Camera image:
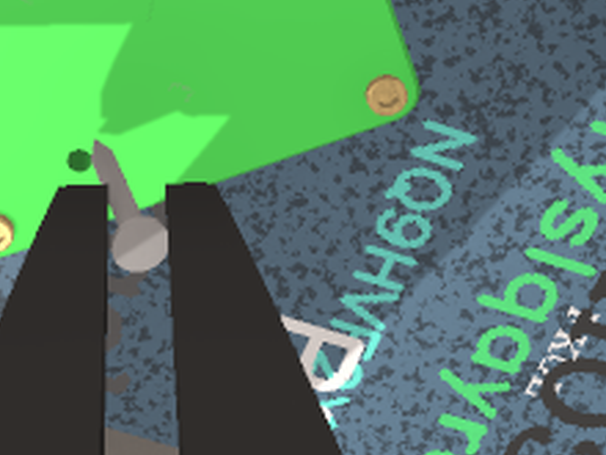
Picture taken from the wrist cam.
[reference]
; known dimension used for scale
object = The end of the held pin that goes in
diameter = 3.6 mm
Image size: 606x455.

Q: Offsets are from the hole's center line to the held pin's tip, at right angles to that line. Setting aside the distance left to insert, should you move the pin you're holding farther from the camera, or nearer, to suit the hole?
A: Farther
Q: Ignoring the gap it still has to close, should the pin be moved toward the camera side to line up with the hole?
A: No
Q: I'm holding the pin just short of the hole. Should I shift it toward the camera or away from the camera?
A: I should shift it away from the camera.
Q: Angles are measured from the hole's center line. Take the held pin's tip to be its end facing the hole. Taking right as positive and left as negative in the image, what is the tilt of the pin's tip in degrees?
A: -13°
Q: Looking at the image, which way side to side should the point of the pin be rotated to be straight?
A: Right
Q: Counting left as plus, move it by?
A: 2.3 mm
